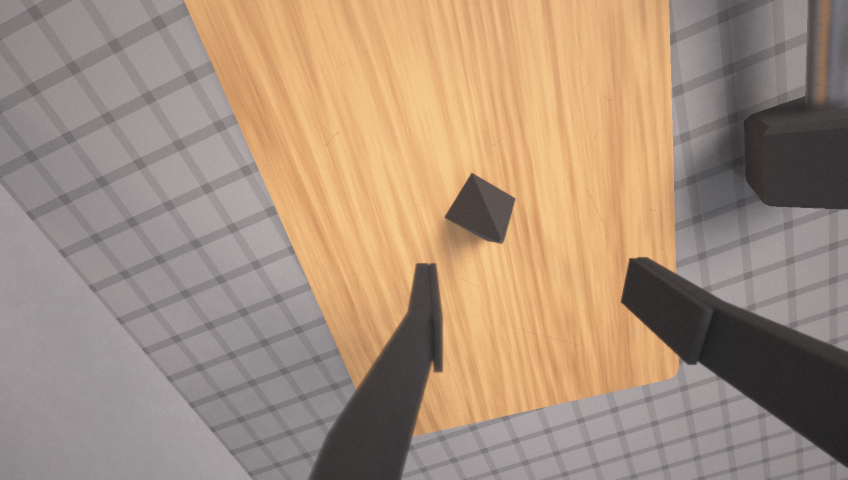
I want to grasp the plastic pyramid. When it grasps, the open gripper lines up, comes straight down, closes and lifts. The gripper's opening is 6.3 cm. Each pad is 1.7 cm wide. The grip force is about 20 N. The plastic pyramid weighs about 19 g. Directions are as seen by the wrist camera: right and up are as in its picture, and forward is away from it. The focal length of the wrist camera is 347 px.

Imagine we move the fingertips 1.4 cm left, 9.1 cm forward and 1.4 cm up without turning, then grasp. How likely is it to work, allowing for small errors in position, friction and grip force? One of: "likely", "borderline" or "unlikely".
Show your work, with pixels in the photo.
Open fingertips: [407, 242] and [513, 239]
Their height above the table: 1.1 cm
Way in: clear.
The fingers overlap it by 2.5 cm from their tips.
They meet a corner or a slope.
That's too steep for friction to hold.
Answer: unlikely

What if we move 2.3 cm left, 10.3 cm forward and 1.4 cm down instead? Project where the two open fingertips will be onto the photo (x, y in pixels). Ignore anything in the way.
[393, 287] and [493, 284]

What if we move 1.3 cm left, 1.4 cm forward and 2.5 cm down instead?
[401, 346] and [568, 341]
